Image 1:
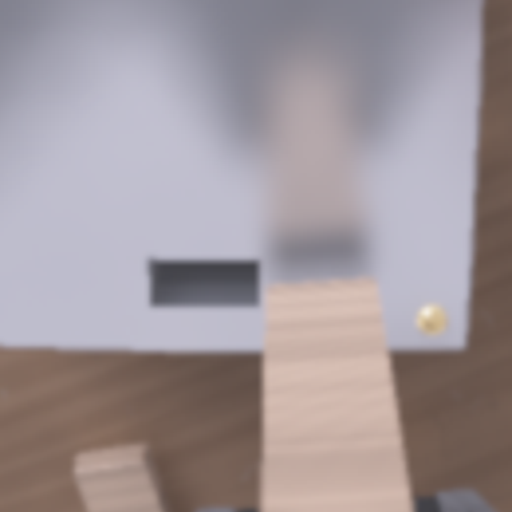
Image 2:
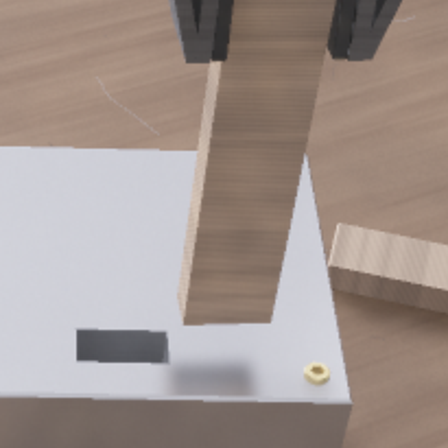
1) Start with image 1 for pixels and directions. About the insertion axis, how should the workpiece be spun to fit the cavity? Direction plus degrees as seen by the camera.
CW 4°
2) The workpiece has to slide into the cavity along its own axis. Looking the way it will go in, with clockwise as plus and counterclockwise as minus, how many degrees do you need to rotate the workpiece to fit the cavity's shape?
+4°
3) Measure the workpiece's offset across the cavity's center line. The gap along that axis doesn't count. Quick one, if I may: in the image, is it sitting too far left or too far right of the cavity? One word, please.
right
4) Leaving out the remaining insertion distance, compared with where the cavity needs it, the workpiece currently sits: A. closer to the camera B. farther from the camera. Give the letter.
A
